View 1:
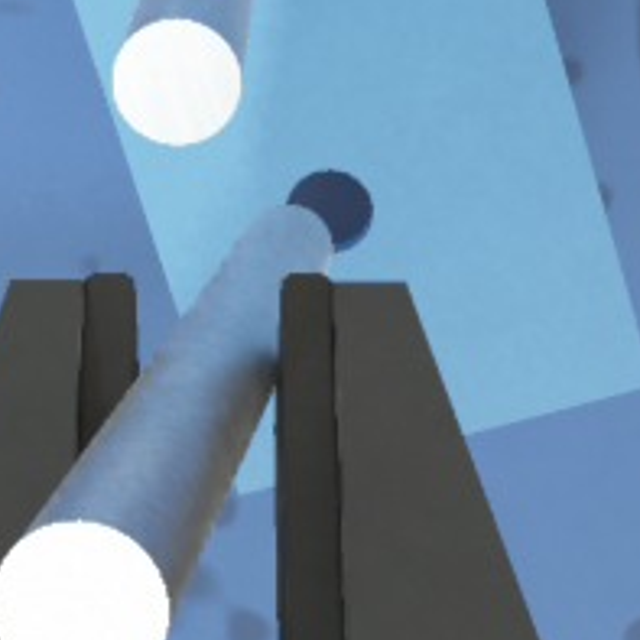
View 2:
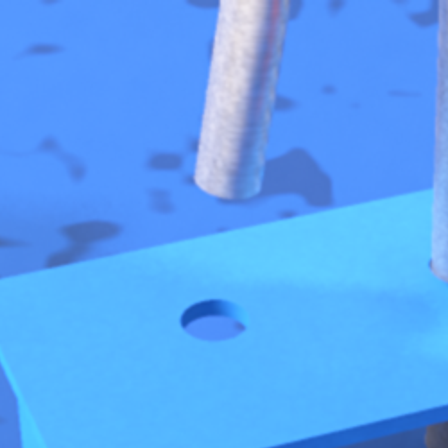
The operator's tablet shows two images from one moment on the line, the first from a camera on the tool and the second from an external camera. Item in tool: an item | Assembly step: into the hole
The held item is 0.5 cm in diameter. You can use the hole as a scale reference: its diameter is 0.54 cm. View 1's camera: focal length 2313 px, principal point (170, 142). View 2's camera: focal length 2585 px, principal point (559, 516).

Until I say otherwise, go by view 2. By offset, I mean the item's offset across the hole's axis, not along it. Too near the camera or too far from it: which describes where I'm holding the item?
Too far from it.
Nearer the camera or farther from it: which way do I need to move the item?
Nearer the camera.
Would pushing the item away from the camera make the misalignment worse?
Yes
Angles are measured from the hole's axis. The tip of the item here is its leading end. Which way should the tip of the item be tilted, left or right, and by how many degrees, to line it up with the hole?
Right, 9 degrees
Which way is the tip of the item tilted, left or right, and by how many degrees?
Left, 9 degrees
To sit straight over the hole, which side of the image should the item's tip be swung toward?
Right
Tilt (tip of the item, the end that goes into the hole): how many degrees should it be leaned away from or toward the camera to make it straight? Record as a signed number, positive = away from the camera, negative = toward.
4°
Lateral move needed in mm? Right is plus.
-1.4 mm
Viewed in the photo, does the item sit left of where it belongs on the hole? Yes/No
No
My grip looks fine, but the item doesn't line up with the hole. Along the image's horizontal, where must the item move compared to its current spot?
To the left of it.
